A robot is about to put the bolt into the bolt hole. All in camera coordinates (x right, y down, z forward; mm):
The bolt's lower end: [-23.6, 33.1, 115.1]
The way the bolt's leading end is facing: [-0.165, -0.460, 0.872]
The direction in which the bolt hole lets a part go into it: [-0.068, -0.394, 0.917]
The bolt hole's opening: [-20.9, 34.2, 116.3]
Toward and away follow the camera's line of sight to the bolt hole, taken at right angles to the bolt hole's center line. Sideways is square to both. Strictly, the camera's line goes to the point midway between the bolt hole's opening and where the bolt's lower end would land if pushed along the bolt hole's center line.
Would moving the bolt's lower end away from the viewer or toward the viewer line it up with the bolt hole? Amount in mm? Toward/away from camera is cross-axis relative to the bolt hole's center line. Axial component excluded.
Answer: 0.9 mm away
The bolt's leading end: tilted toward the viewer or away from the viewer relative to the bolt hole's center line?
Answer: Toward
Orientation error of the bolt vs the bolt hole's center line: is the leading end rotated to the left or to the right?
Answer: Left
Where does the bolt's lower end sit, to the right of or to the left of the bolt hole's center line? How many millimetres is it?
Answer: 3.0 mm left
